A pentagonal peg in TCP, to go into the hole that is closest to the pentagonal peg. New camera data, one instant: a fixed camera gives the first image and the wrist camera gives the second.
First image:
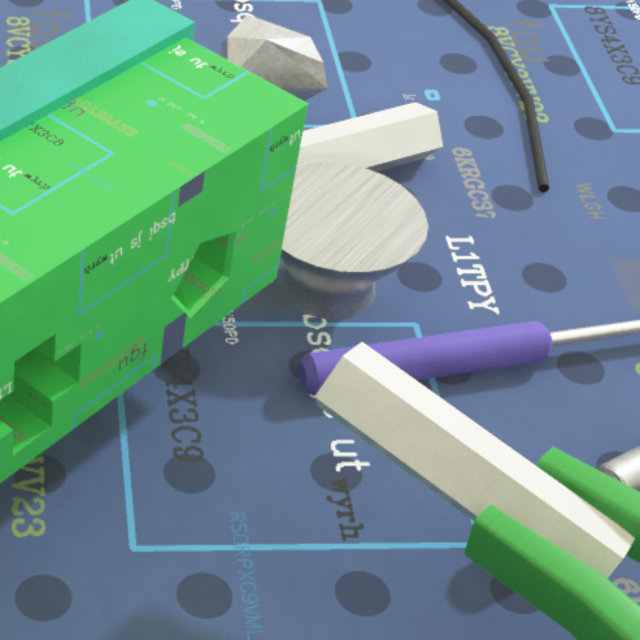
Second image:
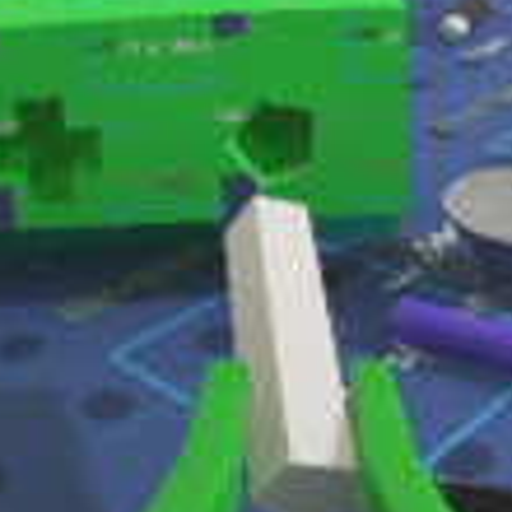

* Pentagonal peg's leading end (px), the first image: (336, 374)
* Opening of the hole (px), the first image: (205, 274)
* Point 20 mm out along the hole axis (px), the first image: (281, 321)
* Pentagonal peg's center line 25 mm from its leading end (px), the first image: (441, 450)
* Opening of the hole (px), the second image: (276, 142)
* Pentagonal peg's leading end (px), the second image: (269, 229)
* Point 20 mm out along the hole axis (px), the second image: (276, 181)
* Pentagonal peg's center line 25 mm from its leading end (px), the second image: (282, 319)
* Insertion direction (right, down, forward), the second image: [-0.03, -0.47, 0.88]
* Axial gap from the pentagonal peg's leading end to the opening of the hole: 35.7 mm
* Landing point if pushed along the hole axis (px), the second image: (269, 154)
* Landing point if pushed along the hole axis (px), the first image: (199, 287)
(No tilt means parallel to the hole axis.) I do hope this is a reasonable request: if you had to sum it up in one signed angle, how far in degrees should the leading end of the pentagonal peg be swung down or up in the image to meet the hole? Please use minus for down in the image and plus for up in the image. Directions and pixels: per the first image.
-3.5°
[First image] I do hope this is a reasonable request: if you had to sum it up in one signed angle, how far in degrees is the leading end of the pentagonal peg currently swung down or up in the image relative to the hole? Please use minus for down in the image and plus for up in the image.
+3.5°
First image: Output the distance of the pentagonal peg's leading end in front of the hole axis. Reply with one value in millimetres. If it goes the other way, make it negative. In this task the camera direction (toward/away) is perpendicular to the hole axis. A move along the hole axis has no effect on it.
-0.9
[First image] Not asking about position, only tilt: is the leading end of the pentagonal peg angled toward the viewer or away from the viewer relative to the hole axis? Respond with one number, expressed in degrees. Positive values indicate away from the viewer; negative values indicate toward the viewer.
-10.2
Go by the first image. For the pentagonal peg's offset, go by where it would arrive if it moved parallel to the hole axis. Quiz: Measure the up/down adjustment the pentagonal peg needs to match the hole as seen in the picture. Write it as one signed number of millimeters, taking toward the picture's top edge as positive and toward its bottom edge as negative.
+3.0 mm
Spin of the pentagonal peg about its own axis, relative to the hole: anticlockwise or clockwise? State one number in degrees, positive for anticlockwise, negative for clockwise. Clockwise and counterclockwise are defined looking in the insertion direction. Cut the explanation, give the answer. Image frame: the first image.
-1.9
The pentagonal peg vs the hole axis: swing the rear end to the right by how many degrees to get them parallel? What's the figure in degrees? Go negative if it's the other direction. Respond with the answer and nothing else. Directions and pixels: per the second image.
-4.7
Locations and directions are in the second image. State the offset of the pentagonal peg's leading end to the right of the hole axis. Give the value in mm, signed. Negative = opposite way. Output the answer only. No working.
-1.5
